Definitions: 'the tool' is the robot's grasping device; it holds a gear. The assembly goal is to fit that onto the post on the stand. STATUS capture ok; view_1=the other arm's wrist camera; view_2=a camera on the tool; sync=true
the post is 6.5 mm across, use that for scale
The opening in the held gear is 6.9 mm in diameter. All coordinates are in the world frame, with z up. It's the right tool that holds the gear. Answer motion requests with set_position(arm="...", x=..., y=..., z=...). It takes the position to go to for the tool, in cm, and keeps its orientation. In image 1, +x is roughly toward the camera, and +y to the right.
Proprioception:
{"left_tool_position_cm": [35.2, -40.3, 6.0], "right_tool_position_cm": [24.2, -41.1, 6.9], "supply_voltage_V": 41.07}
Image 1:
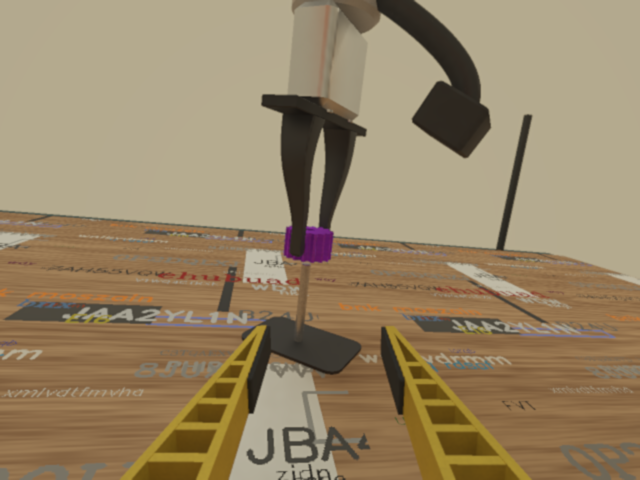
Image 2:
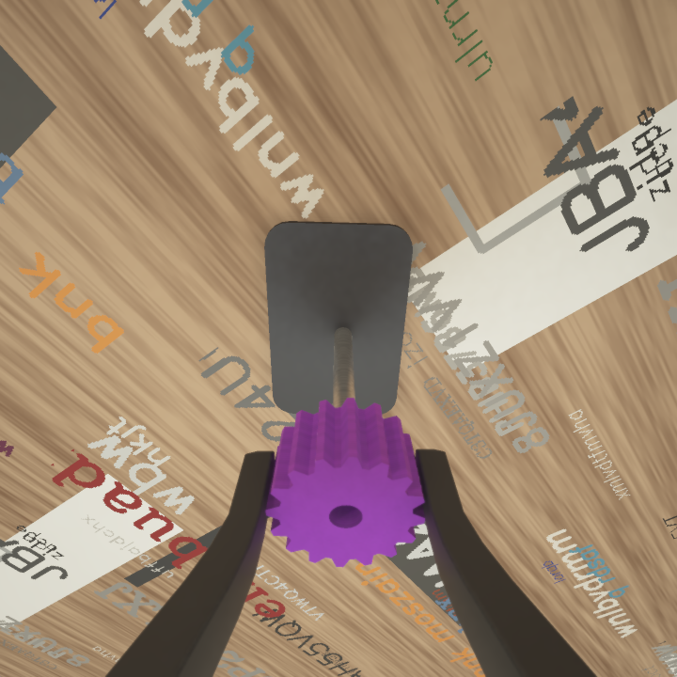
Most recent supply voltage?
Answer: 41.07 V
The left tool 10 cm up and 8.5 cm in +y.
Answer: set_position(arm="left", x=35.2, y=-31.8, z=16.0)
